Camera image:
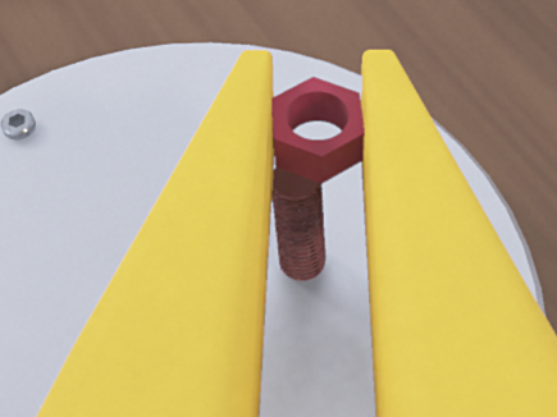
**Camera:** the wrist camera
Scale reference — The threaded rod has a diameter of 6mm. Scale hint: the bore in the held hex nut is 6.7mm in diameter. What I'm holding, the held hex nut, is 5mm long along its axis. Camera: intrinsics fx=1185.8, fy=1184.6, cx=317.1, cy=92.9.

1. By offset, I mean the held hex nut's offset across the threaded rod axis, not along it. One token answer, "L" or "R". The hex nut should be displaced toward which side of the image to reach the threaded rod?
L
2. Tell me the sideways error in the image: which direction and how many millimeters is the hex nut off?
Right, 3 mm
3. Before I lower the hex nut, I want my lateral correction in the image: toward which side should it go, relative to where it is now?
The left.
